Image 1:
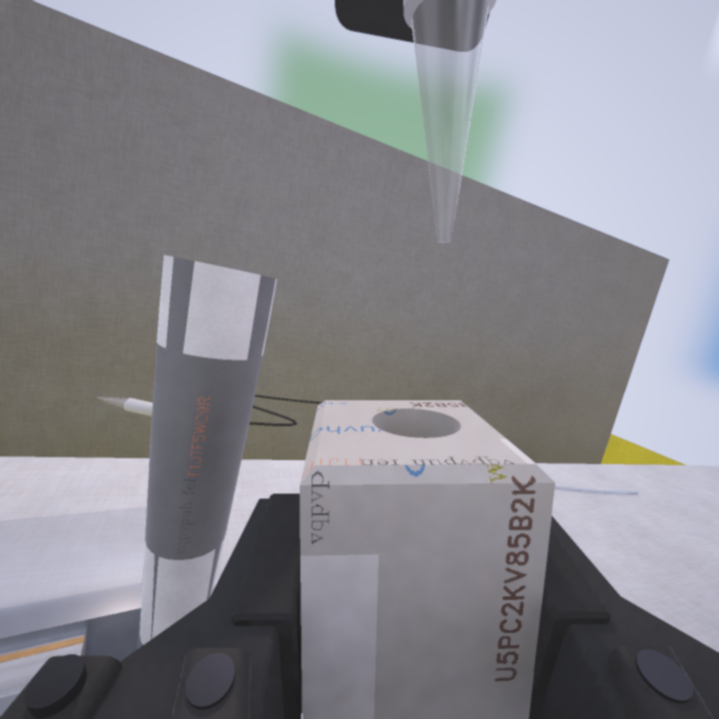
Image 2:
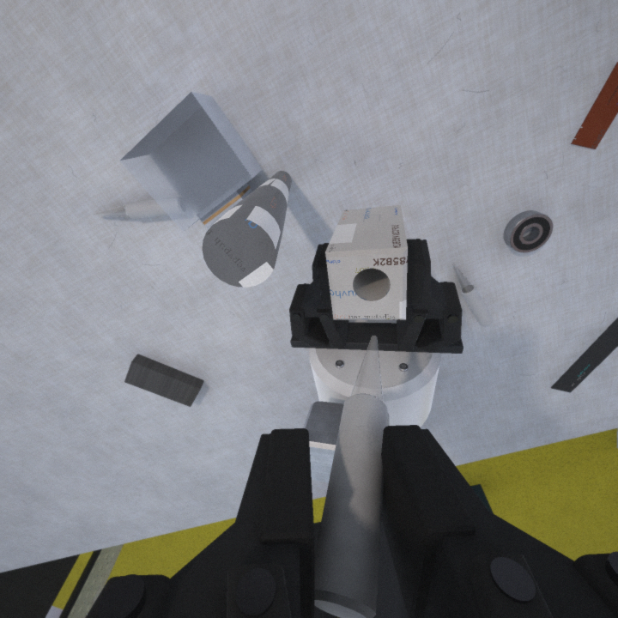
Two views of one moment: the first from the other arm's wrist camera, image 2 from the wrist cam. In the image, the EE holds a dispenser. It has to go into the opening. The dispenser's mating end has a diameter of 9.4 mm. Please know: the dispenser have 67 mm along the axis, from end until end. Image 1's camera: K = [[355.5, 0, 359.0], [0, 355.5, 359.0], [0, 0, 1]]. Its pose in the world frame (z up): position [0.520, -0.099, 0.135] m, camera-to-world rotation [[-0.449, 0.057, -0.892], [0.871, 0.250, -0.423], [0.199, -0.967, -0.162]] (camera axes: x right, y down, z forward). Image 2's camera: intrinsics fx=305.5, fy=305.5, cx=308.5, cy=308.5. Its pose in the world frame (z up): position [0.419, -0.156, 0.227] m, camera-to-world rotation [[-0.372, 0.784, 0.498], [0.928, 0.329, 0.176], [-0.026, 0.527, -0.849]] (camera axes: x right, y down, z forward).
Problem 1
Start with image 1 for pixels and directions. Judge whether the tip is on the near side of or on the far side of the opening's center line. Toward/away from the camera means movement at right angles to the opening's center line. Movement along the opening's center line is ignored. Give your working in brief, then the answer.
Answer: Image 1: tip at (444, 241), opening at (415, 421)
Image 2: tip at (374, 337), opening at (371, 285)
Let g be the gap along the axis, d the offset away from image 1's camera, and s the offset to the right in image 1
s ≈ 3.0 mm
In image 1 it looks 25.6 mm out along the axis: 0.95 g + 0.32 d - 0.01 s = 25.6
In image 2 it looks 17.2 mm out along the axis: 0.46 g - 0.88 d + 0.12 s = 17.2
Solving: g = 28.4 mm, d = -4.3 mm
Answer: near side
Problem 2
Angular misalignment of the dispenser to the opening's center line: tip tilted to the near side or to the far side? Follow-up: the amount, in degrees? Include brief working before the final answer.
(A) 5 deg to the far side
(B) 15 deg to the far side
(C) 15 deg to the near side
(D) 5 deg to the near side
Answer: If it were straight, the dispenser would be seen about 99° from end-on
It's seen about 94° from end-on
Its rear end leans 99 - 94 = 5° to the near side, so its tip points to the far side
Answer: A
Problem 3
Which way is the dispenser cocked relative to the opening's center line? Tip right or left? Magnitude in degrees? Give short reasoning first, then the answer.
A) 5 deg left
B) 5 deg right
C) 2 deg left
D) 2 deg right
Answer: Tip at (444, 241)
20 mm back along its center line: (447, 80)
If it were straight, that would be at (452, 87)
The difference has a component of 5.3 px left
At about 7.82 px/mm, that's 5.3 / 7.82 = 0.7 mm
Its rear end leans asin(0.7 / 20) = 2° that way, so its tip points right
Answer: D
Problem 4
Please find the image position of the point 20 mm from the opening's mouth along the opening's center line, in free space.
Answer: (420, 301)
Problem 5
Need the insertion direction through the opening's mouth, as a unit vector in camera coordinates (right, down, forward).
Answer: [-0.02, 0.99, 0.16]
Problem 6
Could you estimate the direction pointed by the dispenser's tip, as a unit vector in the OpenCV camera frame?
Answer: [0.03, 0.97, 0.24]
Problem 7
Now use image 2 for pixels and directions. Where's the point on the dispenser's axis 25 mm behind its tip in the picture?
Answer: (366, 399)
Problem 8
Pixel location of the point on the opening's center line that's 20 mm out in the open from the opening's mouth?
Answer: (368, 311)
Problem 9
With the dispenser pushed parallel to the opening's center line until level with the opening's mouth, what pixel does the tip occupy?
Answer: (376, 295)
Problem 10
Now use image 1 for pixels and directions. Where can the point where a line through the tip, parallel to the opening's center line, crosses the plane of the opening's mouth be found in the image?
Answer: (434, 431)
